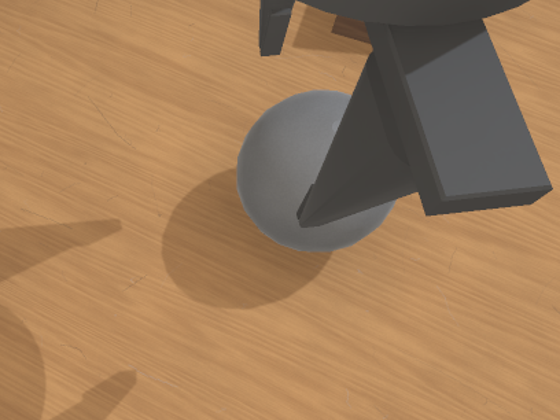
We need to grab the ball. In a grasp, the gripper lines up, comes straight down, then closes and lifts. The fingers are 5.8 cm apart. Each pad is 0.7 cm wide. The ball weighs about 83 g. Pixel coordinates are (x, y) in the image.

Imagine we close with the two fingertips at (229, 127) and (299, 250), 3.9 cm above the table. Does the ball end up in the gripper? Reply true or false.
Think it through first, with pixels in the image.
Way in: clear.
The fingers overlap it by 1.6 cm from their tips.
They meet a corner or a slope.
That's too steep for friction to hold.
Answer: false
